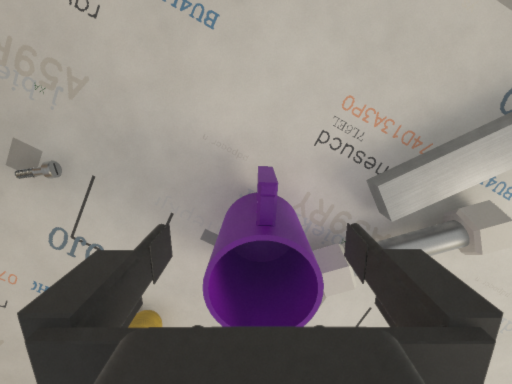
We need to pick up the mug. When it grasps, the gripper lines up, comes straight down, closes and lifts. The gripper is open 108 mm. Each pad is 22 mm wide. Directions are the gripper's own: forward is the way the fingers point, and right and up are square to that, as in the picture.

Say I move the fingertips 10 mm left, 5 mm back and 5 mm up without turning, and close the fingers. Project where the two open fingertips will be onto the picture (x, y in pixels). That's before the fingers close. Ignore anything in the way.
(151, 235) and (332, 235)

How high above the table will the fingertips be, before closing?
88 mm

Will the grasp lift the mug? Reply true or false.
false

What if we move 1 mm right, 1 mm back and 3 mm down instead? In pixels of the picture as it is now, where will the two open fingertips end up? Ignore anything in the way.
(173, 244) and (346, 244)

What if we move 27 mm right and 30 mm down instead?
(217, 281) and (383, 281)

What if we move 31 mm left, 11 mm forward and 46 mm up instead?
(120, 164) and (294, 164)

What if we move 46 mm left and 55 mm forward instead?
(137, 211) and (267, 210)
